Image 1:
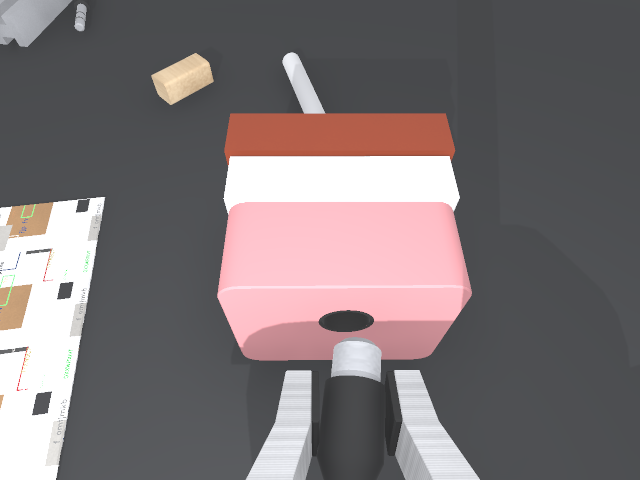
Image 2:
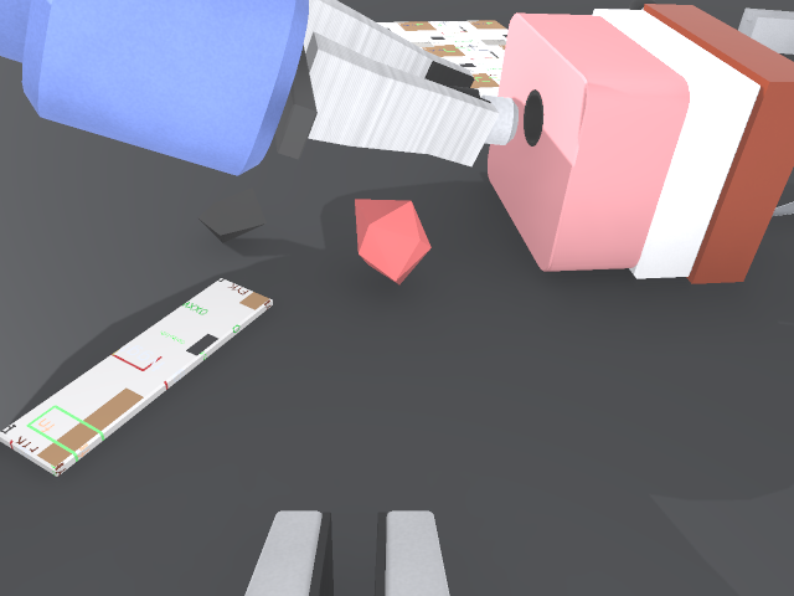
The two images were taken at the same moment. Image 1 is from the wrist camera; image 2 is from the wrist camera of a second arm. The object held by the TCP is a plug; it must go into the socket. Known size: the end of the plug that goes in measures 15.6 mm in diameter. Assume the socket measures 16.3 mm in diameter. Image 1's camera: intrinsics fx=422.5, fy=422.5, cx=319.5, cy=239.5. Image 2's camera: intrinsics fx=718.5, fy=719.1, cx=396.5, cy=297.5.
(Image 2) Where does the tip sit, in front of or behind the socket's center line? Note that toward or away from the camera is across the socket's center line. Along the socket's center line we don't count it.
in front
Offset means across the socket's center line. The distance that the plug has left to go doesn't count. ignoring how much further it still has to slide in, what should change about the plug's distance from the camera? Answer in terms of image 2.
make it farther
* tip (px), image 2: (514, 122)
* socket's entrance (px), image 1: (346, 321)
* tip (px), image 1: (357, 344)
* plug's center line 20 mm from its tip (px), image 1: (353, 406)
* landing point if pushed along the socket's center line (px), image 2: (536, 122)
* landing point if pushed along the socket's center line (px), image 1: (356, 321)
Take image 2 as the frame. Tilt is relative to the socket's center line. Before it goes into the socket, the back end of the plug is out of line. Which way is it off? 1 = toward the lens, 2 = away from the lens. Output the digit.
2
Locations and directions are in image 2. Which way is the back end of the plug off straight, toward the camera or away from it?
Away from the camera, by 5°.
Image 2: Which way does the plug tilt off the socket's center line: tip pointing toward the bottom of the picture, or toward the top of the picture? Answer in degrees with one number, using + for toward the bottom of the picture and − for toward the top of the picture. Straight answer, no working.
6
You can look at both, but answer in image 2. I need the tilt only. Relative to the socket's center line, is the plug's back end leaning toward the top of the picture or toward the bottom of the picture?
up
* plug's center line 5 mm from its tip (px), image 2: (499, 121)
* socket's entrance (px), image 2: (533, 118)
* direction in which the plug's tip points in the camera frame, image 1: [0.12, -0.79, 0.60]
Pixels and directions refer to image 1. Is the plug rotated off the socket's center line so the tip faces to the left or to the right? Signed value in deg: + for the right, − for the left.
7
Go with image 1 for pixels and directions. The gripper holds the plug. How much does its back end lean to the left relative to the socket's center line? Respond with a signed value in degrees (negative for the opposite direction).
7
